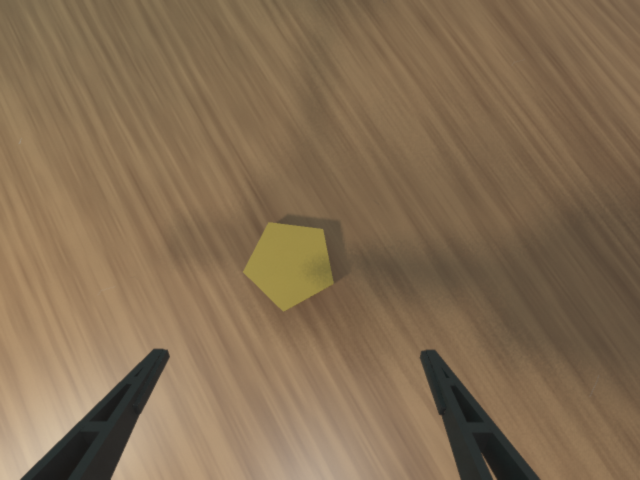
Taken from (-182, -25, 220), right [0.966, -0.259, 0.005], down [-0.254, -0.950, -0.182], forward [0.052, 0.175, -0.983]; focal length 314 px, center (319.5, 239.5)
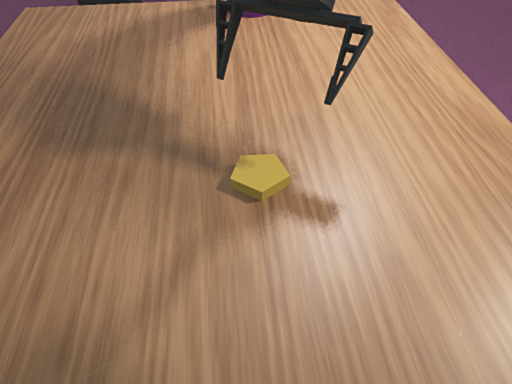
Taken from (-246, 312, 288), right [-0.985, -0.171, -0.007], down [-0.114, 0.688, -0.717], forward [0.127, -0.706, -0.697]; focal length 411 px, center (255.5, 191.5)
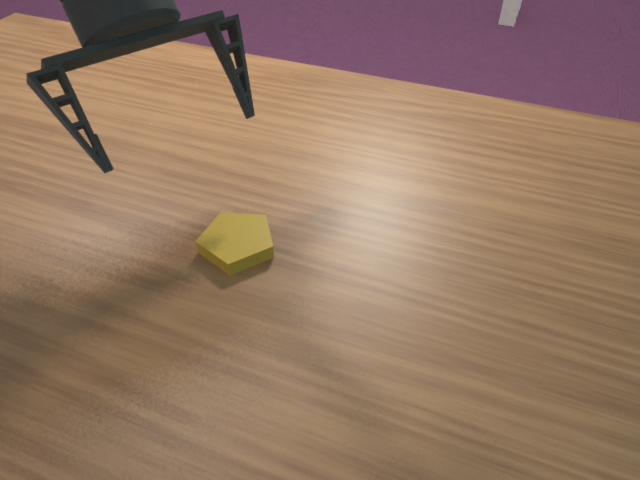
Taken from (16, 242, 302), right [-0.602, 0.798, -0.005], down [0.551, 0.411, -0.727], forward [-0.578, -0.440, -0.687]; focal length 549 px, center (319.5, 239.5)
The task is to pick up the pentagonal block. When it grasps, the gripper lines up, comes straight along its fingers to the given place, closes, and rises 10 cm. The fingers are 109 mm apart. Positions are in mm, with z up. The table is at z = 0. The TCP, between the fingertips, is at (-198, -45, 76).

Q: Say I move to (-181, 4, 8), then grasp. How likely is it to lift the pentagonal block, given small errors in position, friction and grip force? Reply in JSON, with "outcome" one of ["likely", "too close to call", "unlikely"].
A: {"outcome": "too close to call"}

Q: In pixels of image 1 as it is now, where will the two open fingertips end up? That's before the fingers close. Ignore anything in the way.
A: (228, 255) and (389, 256)

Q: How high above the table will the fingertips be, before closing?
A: 8 mm
